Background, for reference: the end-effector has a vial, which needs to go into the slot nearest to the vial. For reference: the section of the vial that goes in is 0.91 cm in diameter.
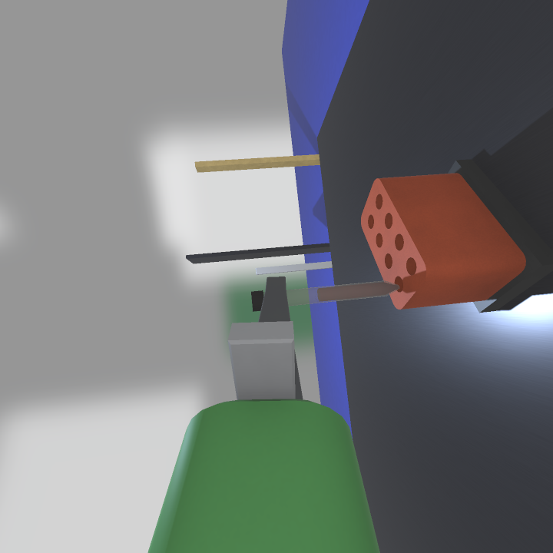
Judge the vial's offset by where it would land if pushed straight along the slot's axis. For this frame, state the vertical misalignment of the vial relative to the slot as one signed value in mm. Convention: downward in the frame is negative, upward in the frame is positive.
-2 mm
